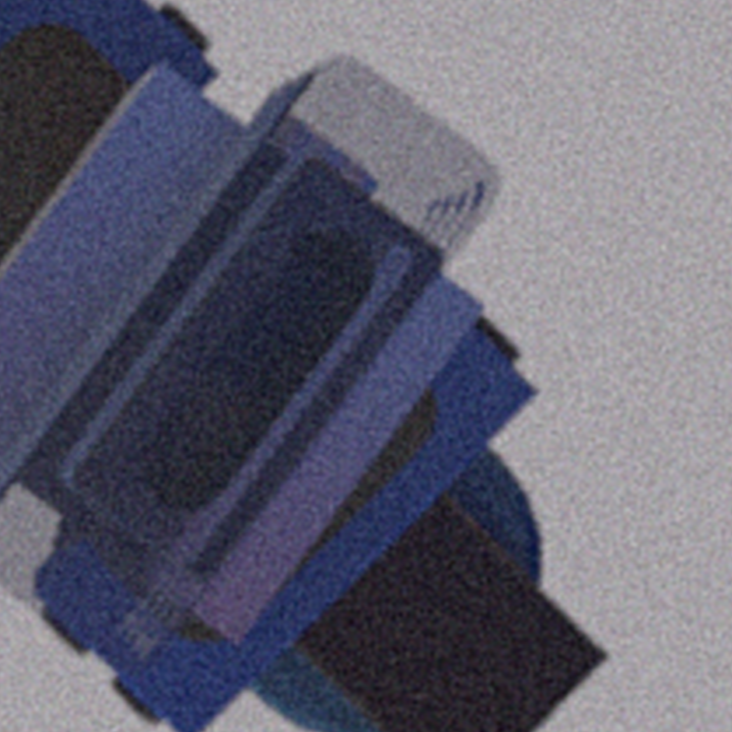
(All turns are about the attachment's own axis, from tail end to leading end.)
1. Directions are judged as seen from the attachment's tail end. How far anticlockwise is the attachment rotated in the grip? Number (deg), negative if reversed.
-8
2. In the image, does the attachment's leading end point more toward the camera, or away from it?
Toward
